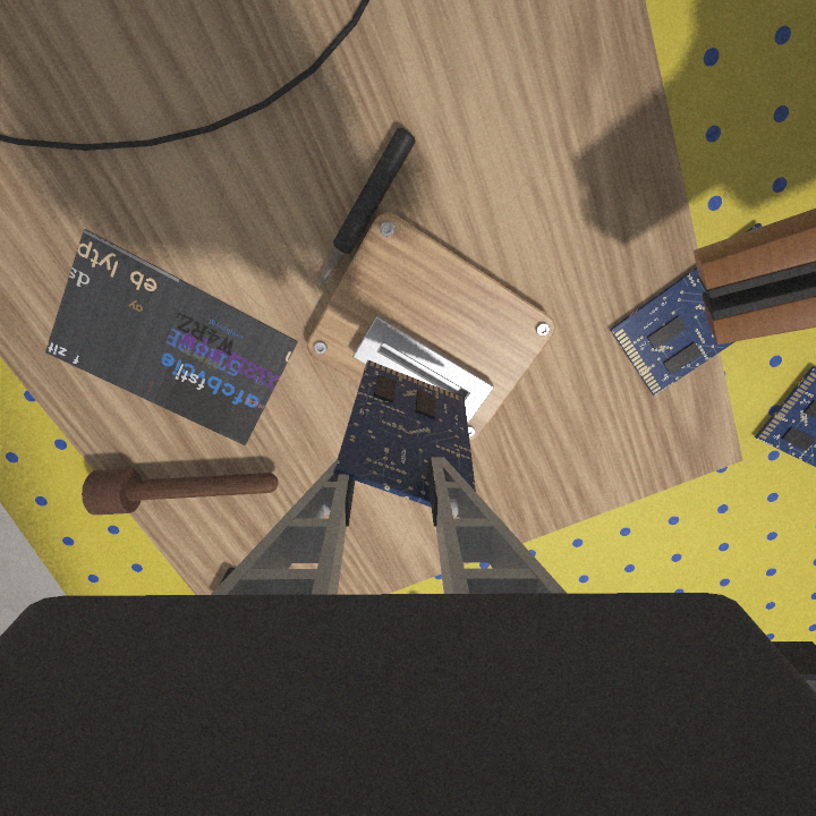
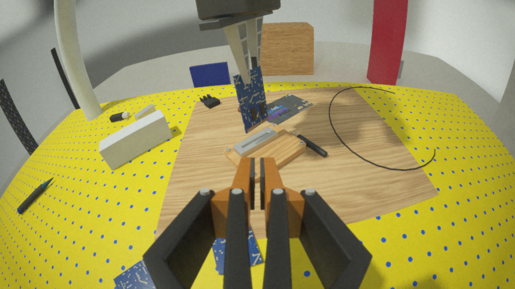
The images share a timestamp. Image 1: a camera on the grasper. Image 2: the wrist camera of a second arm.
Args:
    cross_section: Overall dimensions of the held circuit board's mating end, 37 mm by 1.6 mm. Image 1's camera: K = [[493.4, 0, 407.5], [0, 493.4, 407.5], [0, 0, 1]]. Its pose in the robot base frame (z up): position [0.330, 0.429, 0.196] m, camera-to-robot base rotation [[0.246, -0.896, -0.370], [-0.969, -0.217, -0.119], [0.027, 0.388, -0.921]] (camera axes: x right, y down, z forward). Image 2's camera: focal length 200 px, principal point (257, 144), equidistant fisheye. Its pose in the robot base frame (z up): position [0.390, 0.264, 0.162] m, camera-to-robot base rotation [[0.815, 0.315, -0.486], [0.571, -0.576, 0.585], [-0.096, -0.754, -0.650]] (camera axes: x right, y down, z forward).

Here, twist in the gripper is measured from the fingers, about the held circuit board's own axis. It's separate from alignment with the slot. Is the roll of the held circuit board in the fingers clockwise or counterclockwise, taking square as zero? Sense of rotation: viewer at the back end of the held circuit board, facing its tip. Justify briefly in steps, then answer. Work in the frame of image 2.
Across its tip, its midline runs from (246, 133) to (268, 118)
Square in the fingers, that would run from (251, 134) to (263, 118)
So it's rolled about 21° clockwise
=> clockwise
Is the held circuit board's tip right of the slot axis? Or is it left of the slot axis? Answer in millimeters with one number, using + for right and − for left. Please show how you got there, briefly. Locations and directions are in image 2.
Tip at (257, 126), slot at (255, 139)
Gap along the axis ≈ 16.6 mm
Pushed straight in, it lands at (259, 137)
Its miss has a component of 3.6 px right
Scale that way ≈ 0.85 px/mm
Offset = 3.6 / 0.85 = 4.2 mm
=> 4.2
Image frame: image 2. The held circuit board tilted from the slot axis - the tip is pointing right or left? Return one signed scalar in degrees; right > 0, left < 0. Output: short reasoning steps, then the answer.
Tip at (257, 126)
30 mm back along its center line: (253, 101)
If it were straight, that would be at (255, 102)
The difference has a component of 1.7 px left
At about 0.95 px/mm, that's 1.7 / 0.95 = 1.8 mm
Its back end leans asin(1.8 / 30) = 3° that way, so its tip points right
=> 3
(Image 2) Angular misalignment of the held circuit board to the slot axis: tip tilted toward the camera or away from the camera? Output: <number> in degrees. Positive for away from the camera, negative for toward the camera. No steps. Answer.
-6
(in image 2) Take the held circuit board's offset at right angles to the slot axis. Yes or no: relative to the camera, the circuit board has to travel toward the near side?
Yes
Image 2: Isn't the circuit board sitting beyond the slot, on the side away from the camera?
Yes
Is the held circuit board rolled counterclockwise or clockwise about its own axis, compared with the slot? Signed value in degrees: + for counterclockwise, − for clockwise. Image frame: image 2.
9
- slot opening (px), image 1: (424, 372)
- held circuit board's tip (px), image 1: (415, 380)
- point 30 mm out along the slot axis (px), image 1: (429, 401)
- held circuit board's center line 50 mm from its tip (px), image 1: (410, 461)
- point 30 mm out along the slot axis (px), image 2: (252, 117)
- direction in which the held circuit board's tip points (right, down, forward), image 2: [0.16, 0.81, 0.56]
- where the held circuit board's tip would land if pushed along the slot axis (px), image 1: (414, 365)
